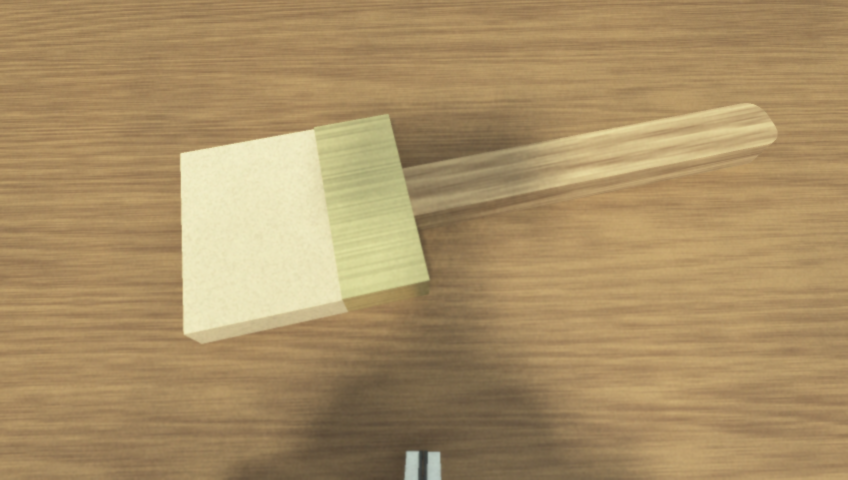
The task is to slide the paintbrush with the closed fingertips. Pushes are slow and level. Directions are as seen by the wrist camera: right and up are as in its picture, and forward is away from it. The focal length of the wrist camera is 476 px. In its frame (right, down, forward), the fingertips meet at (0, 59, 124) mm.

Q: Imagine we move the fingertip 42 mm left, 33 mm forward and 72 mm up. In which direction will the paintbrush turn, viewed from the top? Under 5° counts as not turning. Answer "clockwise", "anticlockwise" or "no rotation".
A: clockwise
